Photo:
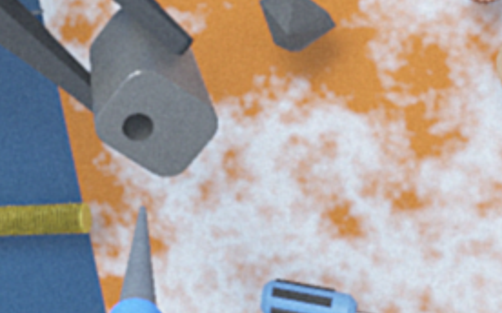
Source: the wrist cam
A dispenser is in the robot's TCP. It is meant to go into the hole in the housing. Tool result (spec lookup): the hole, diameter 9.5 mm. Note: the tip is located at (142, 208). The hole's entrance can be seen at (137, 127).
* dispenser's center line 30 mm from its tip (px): (138, 283)
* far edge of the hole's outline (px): (140, 141)
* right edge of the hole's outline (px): (153, 124)
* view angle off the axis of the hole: 26.8°
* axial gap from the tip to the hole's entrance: 52.1 mm
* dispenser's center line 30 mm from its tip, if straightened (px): (155, 284)
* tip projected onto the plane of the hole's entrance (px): (127, 115)
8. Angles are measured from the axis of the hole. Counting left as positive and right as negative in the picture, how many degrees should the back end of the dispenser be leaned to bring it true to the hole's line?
-6.3°
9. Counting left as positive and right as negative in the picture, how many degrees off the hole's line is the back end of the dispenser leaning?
6.3°
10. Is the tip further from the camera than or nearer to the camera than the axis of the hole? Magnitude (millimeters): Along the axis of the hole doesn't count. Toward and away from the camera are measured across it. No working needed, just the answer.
nearer, 4.4 mm
